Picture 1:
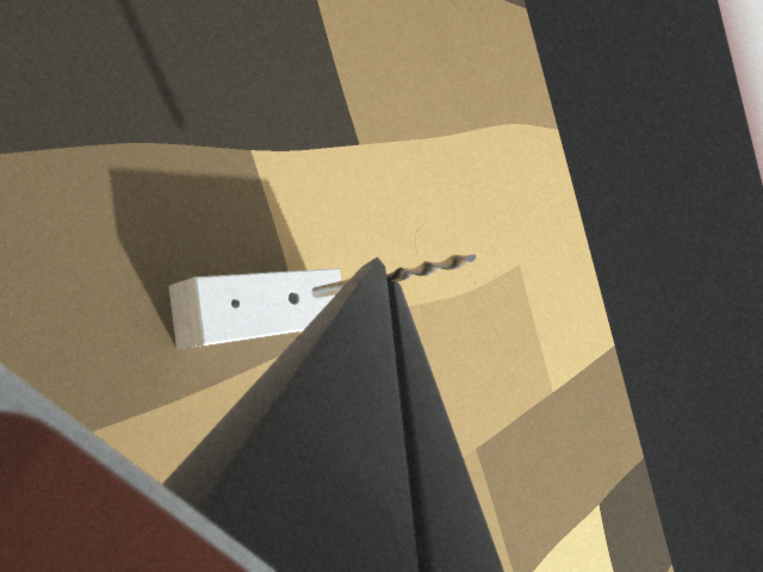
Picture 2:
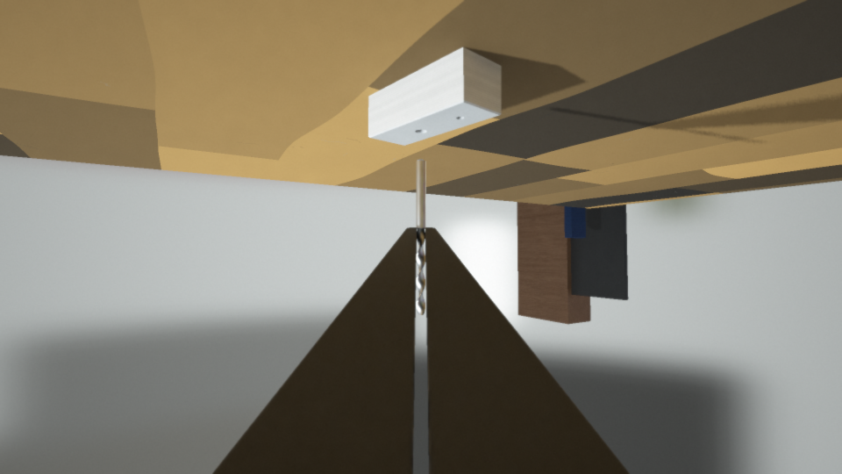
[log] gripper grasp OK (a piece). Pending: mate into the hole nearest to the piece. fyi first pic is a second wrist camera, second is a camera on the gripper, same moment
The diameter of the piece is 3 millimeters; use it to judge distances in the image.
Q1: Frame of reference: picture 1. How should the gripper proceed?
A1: It's lined up and straight, so guide it straight in.
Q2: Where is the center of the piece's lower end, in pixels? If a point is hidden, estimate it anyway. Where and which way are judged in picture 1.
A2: (315, 292)
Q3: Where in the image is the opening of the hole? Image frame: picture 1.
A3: (294, 297)
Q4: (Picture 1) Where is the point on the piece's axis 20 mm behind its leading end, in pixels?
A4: (368, 281)
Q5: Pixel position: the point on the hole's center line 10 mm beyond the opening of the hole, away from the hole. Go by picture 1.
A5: (317, 292)
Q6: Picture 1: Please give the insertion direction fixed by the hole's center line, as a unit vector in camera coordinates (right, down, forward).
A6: [-0.68, 0.15, 0.71]
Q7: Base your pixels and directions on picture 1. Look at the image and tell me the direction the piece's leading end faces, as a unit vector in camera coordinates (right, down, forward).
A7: [-0.68, 0.15, 0.72]
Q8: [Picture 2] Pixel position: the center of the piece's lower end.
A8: (420, 160)
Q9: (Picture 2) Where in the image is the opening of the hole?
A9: (420, 131)
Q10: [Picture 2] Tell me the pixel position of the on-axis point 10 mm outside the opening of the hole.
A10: (420, 162)
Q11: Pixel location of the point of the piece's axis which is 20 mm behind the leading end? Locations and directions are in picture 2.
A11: (420, 222)
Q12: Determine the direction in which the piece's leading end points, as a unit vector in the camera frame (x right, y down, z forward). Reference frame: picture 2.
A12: [0.00, -1.00, 0.05]
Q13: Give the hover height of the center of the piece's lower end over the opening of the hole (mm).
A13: 9.4
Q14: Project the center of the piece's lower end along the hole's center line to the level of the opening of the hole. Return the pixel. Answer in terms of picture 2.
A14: (420, 131)
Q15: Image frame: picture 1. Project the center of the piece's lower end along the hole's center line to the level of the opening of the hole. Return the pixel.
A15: (294, 297)
